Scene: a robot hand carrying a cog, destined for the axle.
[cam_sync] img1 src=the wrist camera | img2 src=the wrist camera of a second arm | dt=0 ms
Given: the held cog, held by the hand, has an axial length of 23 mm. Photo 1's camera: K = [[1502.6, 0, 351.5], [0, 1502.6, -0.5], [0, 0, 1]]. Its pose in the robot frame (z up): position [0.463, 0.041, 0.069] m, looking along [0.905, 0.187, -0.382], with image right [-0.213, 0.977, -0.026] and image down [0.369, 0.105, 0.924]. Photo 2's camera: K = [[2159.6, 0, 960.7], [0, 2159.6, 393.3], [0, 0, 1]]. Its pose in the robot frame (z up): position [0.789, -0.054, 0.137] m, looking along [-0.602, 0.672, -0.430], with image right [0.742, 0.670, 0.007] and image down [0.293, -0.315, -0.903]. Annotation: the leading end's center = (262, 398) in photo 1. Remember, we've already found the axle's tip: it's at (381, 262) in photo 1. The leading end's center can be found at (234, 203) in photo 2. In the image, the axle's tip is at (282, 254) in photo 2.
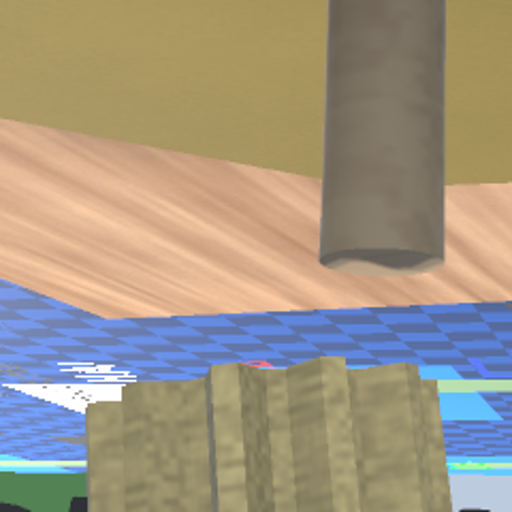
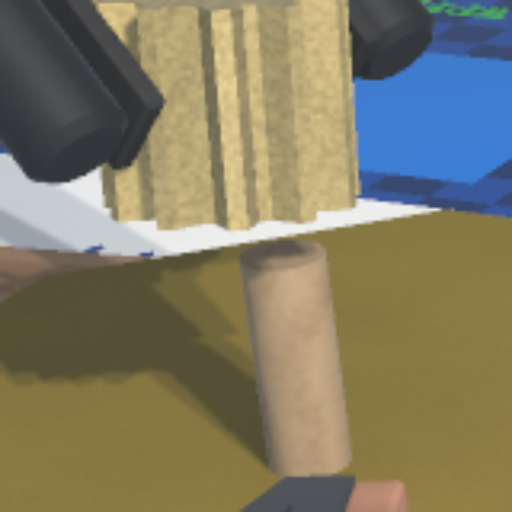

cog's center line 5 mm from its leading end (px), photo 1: (267, 465)
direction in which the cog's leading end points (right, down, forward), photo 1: [-0.10, -0.90, 0.43]
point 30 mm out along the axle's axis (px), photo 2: (247, 1)
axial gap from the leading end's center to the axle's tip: 10.0 mm
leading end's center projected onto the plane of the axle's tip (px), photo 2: (247, 286)
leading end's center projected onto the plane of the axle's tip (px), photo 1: (268, 270)

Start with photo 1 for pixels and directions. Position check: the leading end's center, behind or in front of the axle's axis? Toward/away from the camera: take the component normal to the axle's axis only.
behind

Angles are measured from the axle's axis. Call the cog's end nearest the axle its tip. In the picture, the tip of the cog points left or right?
left

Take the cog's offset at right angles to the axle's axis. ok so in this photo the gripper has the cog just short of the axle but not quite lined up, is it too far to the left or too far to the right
too far to the left

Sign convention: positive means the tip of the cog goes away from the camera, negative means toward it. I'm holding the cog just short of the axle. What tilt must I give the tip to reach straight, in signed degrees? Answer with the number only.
-3

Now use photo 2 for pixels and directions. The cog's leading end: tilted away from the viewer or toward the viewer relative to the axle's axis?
toward

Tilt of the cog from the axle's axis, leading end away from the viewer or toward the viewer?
toward
